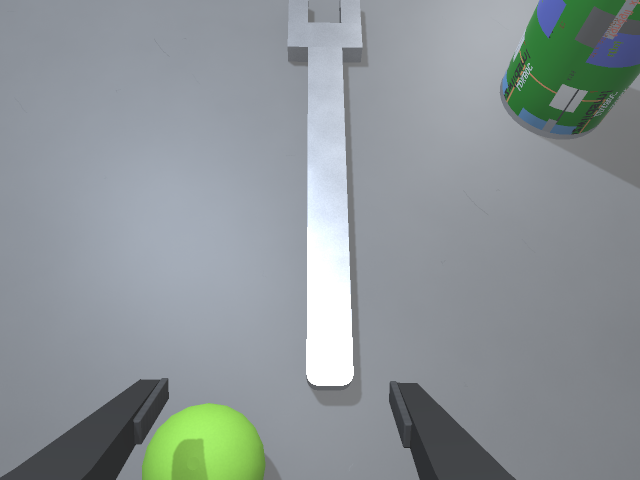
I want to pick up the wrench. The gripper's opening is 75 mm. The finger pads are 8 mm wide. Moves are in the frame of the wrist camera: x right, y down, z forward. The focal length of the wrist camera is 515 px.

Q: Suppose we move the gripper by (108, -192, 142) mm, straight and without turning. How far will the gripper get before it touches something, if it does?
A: About 205 mm

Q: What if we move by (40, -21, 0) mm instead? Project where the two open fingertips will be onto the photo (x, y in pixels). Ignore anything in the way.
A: (288, 326) and (507, 329)

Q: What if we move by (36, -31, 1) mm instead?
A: (274, 296) and (493, 299)
